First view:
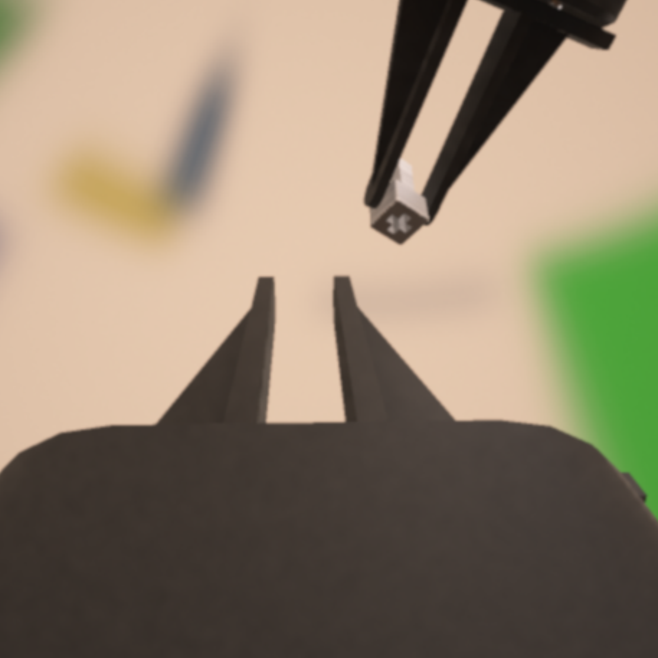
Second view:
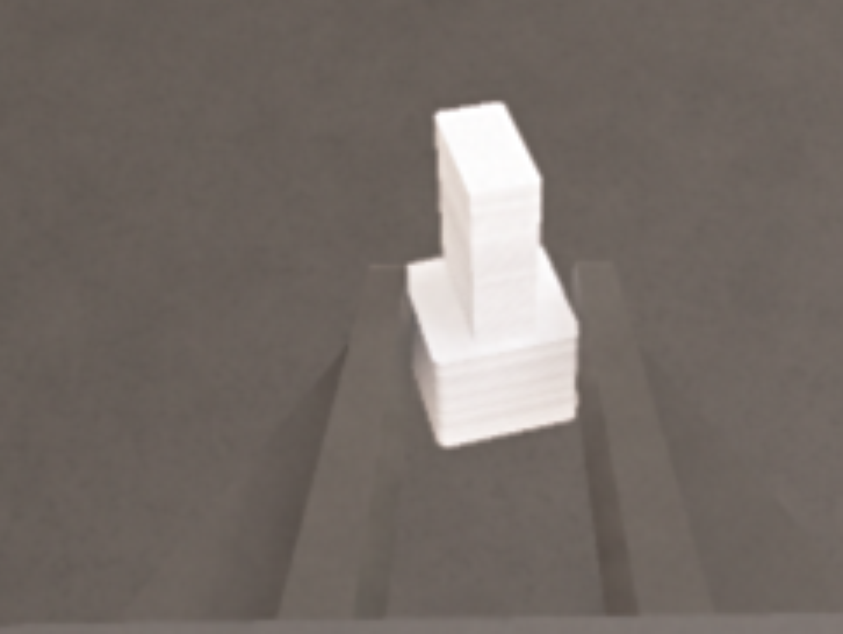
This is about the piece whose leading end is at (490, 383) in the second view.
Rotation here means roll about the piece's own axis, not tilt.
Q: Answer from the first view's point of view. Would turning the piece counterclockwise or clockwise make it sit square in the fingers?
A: Counterclockwise
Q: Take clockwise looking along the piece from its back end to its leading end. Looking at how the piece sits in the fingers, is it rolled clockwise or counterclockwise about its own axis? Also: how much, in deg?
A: Counterclockwise, 15 degrees
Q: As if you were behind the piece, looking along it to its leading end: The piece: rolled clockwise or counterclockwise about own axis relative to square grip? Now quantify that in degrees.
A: Counterclockwise, 15 degrees
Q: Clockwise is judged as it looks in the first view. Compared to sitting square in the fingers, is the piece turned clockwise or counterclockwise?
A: Clockwise
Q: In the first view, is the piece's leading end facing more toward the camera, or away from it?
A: Toward
